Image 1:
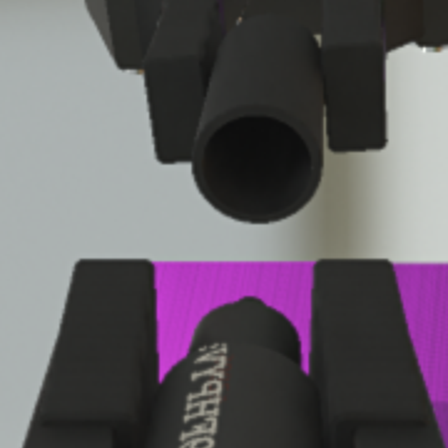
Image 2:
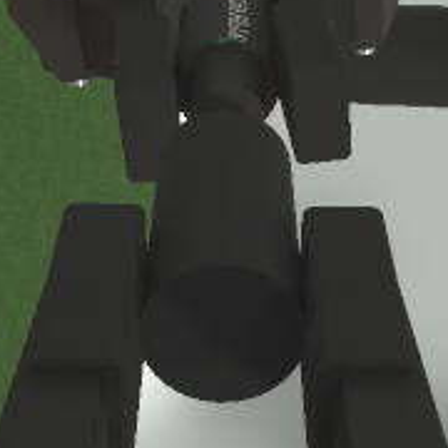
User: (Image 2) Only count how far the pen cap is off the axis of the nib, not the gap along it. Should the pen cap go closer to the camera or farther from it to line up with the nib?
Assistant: Farther
